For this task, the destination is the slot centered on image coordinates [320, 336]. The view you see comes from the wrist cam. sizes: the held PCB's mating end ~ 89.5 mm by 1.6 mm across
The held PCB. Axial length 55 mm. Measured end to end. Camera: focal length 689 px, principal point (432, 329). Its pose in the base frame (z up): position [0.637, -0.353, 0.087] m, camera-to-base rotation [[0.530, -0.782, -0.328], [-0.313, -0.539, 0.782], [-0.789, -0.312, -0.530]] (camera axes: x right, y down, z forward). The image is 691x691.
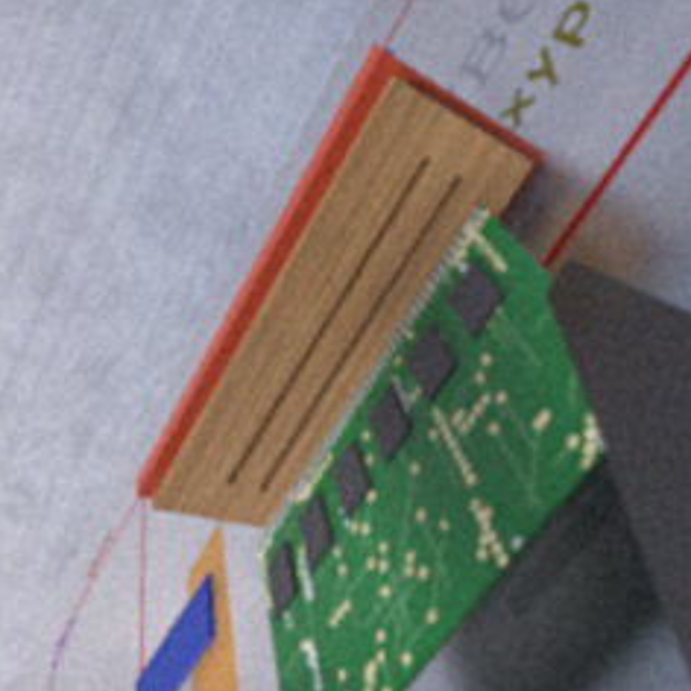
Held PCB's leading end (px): (359, 391)
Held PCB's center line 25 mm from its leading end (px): (393, 478)
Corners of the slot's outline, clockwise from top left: (420, 163), (428, 168), (237, 479), (229, 477)
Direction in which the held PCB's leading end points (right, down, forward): [-0.32, -0.54, 0.78]
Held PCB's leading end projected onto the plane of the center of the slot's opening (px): (341, 343)
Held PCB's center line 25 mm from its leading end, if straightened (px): (392, 479)
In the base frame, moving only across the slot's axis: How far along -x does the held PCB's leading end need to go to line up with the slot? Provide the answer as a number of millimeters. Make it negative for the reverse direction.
0.2
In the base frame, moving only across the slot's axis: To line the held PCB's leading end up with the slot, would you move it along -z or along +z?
+z
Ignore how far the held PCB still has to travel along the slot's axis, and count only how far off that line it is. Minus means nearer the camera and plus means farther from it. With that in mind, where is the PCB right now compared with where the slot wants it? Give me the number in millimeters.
+3.7 mm
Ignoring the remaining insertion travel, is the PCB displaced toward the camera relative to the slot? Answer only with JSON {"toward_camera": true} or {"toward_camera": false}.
{"toward_camera": false}
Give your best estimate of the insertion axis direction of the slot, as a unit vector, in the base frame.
[0.00, 1.00, 0.00]
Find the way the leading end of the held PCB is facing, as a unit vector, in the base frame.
[0.00, 1.00, 0.00]
